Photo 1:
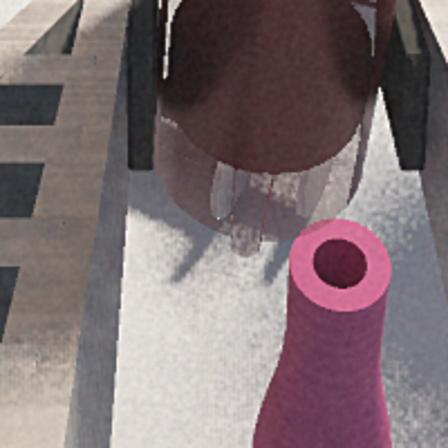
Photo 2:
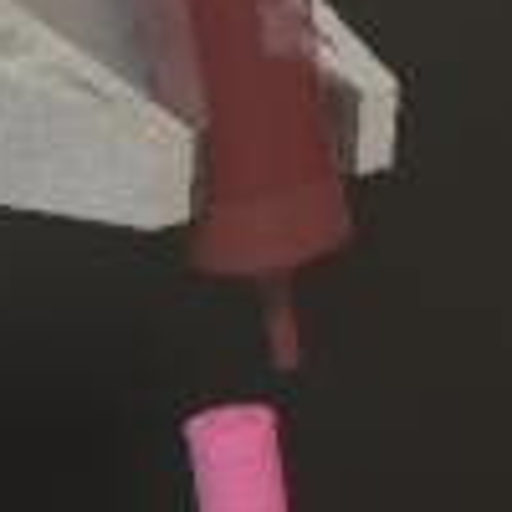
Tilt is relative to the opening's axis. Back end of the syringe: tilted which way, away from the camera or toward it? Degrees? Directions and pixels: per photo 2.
Toward the camera, 2°
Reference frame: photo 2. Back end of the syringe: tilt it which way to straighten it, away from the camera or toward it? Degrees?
Away from the camera, 2°
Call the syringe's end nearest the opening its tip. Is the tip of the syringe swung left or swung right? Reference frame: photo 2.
It's swung right.
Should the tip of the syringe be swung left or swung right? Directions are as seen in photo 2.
It should be swung left.
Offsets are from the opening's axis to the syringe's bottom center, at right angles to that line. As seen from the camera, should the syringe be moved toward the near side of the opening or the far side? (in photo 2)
near
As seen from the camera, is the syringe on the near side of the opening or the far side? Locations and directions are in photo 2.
far
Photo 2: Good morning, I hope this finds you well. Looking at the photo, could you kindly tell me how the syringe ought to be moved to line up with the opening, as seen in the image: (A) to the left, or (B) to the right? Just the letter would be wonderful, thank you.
A
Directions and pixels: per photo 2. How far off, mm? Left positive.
-7.1 mm
